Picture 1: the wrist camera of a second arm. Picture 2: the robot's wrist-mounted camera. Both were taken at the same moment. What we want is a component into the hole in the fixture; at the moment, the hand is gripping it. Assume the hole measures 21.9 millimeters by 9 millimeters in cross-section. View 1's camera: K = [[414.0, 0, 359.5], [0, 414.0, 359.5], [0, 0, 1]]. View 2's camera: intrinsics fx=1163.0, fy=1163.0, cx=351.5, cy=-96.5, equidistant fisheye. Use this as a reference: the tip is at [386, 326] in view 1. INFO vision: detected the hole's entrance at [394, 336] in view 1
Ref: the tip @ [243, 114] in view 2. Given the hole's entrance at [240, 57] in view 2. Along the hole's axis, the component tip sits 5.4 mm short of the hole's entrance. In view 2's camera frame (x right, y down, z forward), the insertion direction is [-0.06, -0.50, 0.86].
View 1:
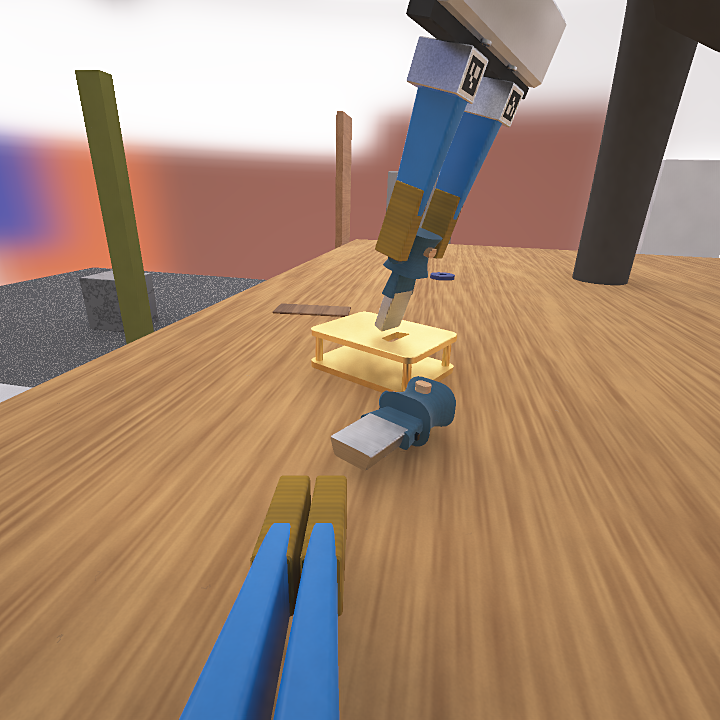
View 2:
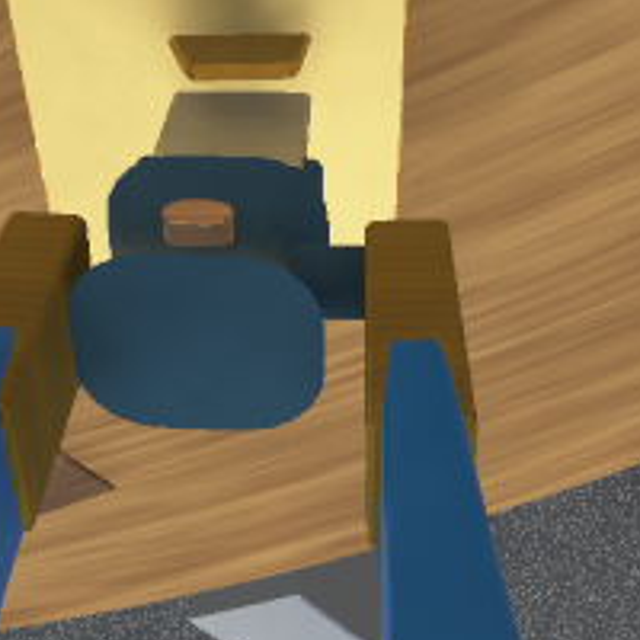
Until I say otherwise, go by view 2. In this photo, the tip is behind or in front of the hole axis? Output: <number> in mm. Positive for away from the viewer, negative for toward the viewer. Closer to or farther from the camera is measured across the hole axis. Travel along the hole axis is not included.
7.0

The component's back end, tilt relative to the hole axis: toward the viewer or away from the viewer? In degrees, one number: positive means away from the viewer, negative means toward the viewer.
-16

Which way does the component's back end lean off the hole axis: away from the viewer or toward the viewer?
toward

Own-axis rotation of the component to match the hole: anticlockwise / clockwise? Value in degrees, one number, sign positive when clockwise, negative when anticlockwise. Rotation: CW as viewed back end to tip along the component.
0

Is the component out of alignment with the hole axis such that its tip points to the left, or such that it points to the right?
right
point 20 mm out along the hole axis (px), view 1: [396, 305]
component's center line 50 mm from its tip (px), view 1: [413, 249]
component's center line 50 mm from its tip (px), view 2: [206, 293]
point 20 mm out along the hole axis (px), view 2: [238, 144]
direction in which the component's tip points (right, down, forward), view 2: [0.00, -0.25, 0.97]
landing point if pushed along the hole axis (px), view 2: [243, 92]
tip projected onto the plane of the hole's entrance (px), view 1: [385, 334]
